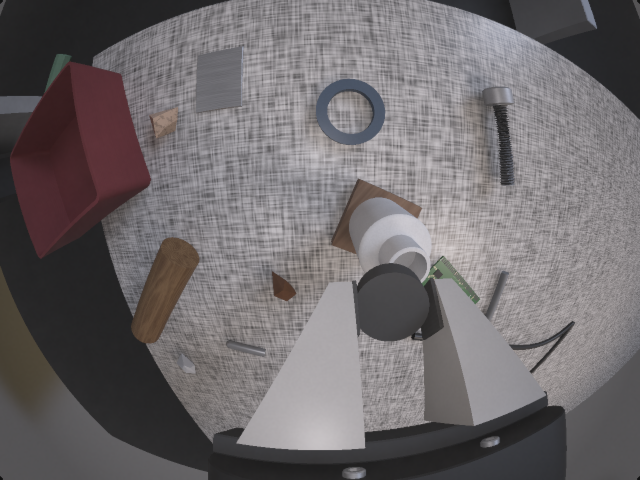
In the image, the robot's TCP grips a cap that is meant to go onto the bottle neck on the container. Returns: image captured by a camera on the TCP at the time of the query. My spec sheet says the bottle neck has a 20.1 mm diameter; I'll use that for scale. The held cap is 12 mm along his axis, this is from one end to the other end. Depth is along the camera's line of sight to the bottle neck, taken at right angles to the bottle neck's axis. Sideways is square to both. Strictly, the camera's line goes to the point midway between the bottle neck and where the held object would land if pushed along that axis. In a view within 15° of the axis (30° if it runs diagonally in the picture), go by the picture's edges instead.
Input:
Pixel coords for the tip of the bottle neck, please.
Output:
(409, 269)
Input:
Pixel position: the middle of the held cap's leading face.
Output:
(389, 295)
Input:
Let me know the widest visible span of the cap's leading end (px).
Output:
67 px
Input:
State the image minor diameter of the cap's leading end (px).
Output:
61 px
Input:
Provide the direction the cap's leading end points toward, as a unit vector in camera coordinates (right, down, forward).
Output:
[0.18, -0.17, 0.97]
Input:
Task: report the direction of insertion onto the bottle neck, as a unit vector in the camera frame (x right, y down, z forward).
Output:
[0.00, -0.34, 0.94]
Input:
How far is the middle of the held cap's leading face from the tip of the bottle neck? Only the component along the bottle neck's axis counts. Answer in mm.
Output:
14 mm
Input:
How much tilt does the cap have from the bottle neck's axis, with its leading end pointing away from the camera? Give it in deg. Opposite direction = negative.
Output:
14
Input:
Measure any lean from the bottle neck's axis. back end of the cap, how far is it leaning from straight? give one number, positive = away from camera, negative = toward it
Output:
-14°
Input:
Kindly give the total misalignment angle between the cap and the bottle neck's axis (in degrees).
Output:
15°
